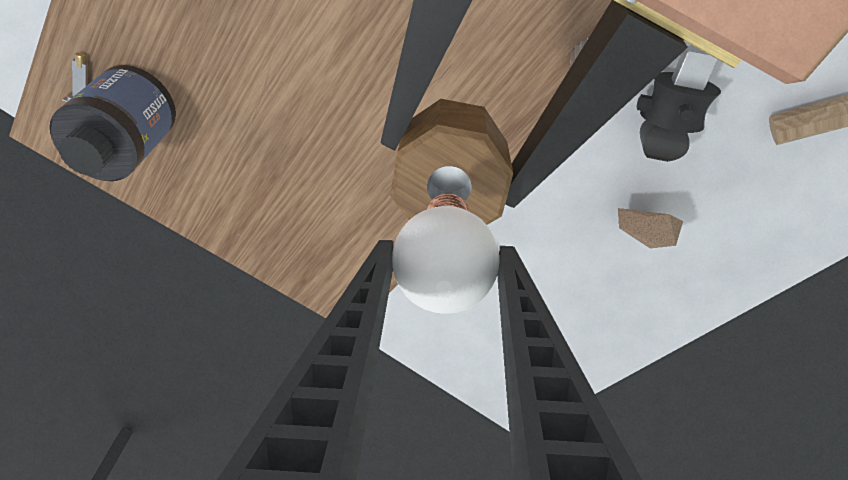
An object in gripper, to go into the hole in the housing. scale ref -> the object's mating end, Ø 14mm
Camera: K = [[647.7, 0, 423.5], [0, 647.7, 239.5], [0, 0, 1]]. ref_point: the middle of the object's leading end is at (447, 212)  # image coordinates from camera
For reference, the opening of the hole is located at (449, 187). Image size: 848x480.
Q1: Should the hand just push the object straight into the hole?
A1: Yes. It's lined up and straight, so guide it straight in.
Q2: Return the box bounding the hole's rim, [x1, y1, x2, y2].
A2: [427, 166, 471, 207]
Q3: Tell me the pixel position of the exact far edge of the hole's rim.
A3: (448, 207)
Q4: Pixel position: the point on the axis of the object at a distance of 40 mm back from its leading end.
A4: (444, 275)
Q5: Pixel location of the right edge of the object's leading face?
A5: (468, 213)
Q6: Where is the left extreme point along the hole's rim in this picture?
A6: (426, 186)
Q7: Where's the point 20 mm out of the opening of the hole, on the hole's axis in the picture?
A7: (447, 211)
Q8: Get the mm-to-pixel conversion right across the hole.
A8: 2.9
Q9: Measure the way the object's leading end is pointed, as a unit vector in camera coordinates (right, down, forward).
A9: [0.05, -0.46, 0.89]
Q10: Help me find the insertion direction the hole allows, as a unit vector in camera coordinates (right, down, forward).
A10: [0.05, -0.46, 0.89]
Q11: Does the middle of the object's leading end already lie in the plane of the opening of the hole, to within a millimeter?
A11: no
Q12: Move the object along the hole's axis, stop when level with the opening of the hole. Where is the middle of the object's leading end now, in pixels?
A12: (449, 187)
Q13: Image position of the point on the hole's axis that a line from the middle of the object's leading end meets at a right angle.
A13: (447, 212)
